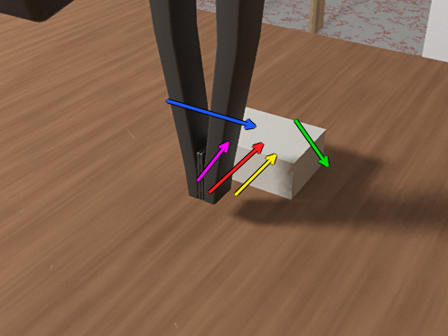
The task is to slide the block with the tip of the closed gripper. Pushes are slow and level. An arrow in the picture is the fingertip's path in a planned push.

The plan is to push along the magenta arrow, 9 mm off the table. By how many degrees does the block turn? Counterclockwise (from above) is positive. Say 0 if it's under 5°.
-31
